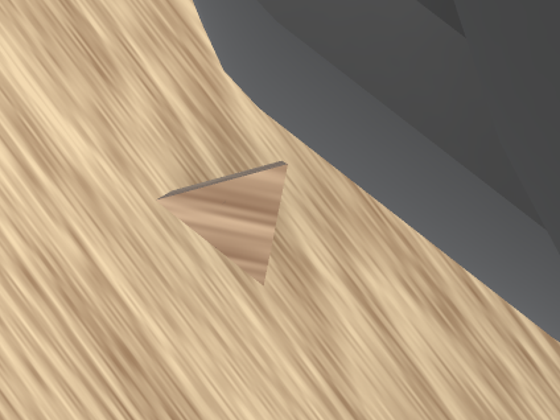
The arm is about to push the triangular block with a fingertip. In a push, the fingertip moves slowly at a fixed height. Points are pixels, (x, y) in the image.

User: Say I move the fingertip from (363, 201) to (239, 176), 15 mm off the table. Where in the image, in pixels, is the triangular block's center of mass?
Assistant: (237, 209)

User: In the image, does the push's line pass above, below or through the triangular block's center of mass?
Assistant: Above it

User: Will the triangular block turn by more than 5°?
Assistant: Yes
